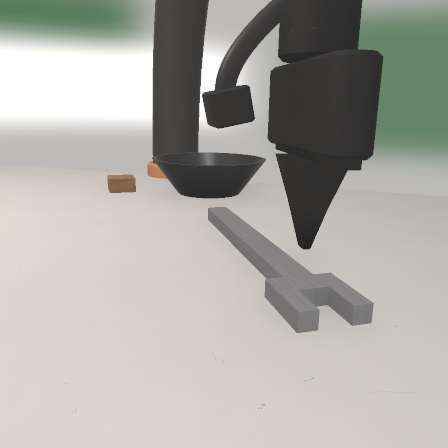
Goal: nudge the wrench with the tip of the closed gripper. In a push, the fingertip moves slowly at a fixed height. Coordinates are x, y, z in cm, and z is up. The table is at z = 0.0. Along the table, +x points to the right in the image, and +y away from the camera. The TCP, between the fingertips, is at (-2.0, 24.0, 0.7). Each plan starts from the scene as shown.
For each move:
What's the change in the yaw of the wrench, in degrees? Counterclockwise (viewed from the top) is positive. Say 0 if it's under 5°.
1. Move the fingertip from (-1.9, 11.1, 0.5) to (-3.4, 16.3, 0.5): 0
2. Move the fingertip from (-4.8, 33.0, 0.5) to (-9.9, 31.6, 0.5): 13
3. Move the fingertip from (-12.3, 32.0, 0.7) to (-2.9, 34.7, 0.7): -24
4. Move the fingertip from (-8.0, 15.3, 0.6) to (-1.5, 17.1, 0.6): 19
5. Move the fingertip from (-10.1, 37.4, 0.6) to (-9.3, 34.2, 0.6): 0
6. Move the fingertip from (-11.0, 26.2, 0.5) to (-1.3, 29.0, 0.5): -32
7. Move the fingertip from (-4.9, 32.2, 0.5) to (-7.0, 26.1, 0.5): 11
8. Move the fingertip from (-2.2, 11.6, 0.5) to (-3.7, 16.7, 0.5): 0
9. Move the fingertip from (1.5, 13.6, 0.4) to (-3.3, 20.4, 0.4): 0
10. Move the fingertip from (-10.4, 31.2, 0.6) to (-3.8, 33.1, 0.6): -21
